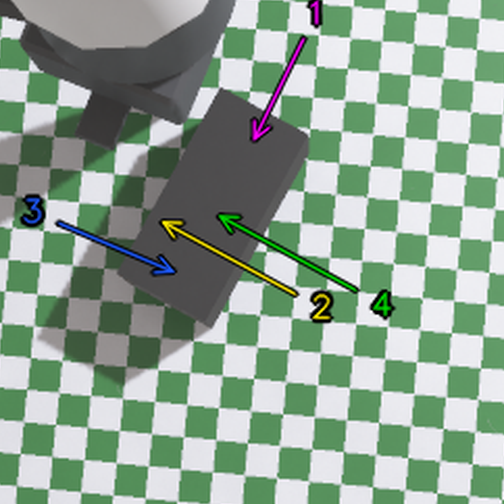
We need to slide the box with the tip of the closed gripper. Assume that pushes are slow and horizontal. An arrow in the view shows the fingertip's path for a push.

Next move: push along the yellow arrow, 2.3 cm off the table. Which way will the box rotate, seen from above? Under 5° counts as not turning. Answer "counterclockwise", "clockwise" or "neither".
clockwise
